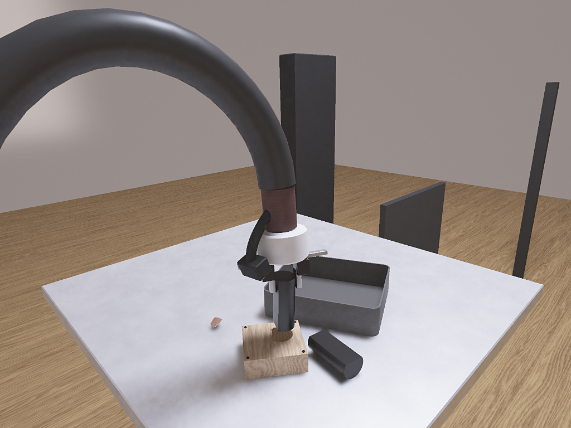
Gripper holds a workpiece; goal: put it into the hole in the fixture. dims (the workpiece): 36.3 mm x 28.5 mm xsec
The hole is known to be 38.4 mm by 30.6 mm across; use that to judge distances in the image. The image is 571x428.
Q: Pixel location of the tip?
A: (282, 324)
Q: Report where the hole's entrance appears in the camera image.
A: (280, 333)
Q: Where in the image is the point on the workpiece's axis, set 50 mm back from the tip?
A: (282, 294)
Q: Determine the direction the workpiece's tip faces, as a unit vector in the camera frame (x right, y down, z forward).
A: [-0.01, 0.96, 0.28]
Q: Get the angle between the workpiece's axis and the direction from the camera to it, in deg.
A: 57°
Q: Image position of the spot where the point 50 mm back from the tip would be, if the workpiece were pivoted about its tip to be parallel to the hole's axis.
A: (281, 295)
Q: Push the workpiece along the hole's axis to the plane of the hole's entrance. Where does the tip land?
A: (282, 336)
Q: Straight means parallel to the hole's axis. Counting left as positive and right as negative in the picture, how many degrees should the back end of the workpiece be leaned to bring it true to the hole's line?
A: 2°
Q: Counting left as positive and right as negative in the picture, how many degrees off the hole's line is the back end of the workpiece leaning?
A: -2°
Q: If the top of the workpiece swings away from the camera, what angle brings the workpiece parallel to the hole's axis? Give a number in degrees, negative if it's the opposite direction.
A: -1
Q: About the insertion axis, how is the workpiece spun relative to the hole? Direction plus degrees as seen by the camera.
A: CCW 8°
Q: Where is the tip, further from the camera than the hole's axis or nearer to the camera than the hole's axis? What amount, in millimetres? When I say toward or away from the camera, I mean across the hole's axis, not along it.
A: Unclear from this view: somewhere between 13.0 mm nearer and 2.0 mm nearer. A closer look or another angle would help.
